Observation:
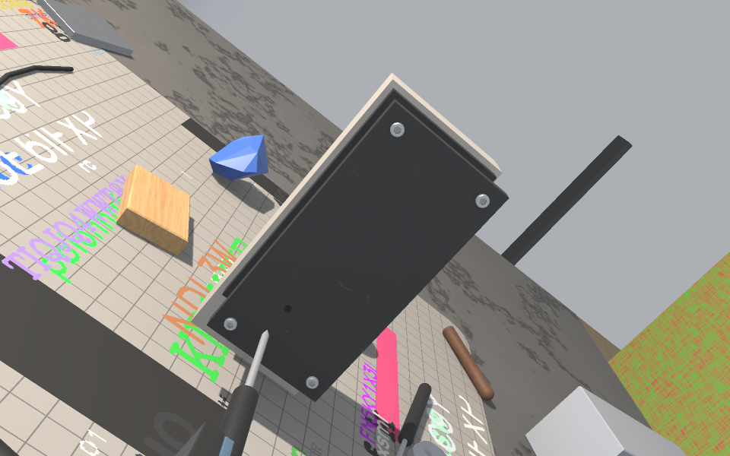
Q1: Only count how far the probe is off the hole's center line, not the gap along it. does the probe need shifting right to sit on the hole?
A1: yes
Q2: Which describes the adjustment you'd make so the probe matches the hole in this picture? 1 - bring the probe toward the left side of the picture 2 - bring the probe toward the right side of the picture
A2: 2
